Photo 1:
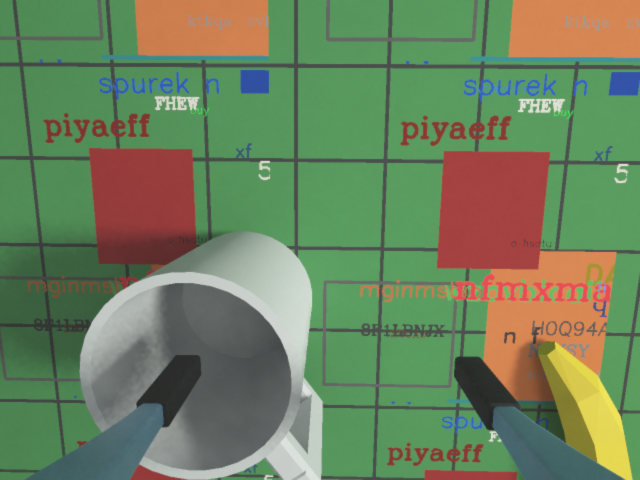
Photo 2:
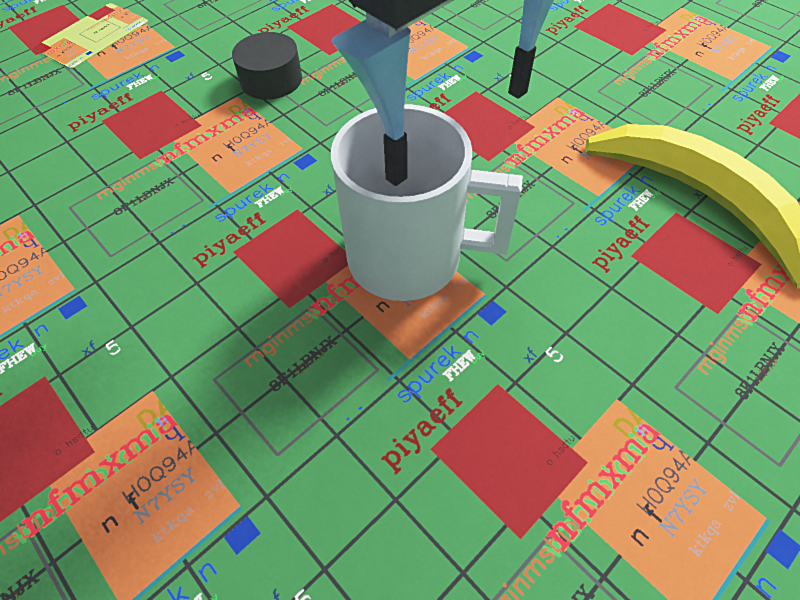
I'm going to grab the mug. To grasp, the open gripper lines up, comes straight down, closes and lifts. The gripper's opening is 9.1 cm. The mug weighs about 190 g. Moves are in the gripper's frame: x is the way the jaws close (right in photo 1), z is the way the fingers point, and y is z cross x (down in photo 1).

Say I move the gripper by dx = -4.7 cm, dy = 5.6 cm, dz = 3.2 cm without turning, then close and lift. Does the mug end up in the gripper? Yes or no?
No

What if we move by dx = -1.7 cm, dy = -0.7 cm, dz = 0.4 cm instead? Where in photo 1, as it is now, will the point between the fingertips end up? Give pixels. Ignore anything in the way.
(279, 342)

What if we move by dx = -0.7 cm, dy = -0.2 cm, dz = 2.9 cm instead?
(311, 329)

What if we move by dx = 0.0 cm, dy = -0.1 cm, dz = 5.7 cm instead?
(326, 310)

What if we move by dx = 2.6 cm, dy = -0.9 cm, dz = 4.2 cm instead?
(382, 305)

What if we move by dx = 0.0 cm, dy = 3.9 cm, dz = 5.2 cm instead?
(326, 388)

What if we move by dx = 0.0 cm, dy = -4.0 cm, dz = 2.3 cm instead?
(327, 245)

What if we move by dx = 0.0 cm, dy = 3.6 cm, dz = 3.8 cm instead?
(326, 399)

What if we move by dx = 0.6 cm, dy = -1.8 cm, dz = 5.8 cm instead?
(339, 276)
